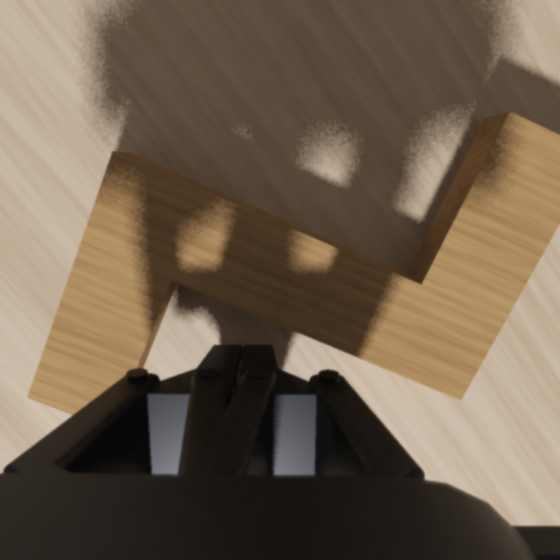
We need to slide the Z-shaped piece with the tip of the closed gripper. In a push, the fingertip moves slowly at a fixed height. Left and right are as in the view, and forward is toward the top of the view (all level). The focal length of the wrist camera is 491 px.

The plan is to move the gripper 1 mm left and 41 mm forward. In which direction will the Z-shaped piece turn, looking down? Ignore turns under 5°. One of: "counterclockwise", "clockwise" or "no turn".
clockwise
